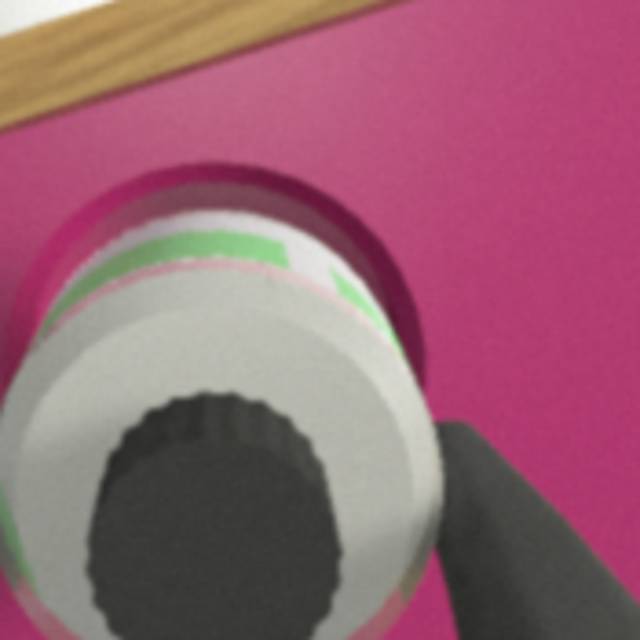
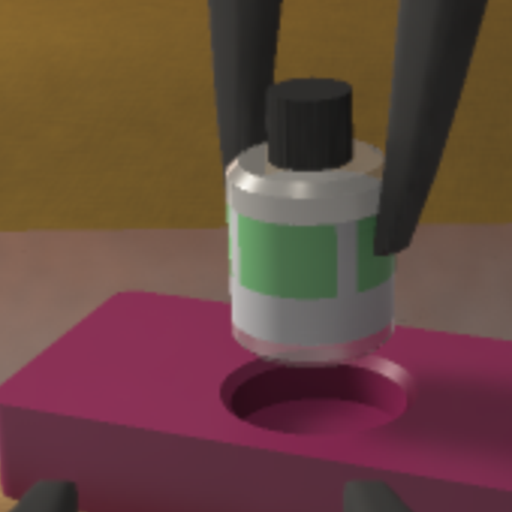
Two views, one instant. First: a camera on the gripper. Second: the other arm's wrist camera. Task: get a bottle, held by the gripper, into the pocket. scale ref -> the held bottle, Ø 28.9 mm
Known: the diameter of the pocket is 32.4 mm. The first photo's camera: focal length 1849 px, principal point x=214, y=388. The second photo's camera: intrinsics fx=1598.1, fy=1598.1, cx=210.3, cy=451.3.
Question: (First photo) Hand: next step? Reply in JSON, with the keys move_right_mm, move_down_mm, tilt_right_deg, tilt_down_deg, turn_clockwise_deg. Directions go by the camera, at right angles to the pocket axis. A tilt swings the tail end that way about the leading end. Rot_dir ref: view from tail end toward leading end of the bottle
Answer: {"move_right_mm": 0.0, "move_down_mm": 1.2, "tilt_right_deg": 0, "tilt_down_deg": 0, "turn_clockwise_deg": 0}

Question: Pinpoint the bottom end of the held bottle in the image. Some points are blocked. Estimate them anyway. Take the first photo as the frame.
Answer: x=213, y=387

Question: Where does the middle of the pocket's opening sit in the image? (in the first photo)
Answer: x=214, y=372

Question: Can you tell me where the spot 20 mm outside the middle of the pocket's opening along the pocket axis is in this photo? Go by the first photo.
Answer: x=213, y=429

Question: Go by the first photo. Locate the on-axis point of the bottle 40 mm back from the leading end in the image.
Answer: x=213, y=534

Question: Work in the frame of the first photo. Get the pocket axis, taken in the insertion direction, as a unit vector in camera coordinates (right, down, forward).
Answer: [0.00, -0.22, 0.97]

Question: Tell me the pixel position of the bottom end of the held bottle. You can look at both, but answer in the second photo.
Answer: x=313, y=337

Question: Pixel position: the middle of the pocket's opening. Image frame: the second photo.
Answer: x=318, y=389

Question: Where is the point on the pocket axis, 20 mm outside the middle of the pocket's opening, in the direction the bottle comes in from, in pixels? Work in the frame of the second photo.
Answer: x=317, y=288

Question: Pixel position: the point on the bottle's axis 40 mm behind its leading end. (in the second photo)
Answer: x=309, y=120

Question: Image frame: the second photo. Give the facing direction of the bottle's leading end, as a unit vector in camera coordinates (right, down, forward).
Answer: [0.05, 0.88, 0.47]

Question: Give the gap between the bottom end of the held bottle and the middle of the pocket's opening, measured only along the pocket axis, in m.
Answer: 0.0109 m

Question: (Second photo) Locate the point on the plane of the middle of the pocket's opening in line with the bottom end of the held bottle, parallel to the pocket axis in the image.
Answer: x=314, y=392

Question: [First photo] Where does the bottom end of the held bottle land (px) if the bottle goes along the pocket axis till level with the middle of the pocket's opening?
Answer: x=214, y=358
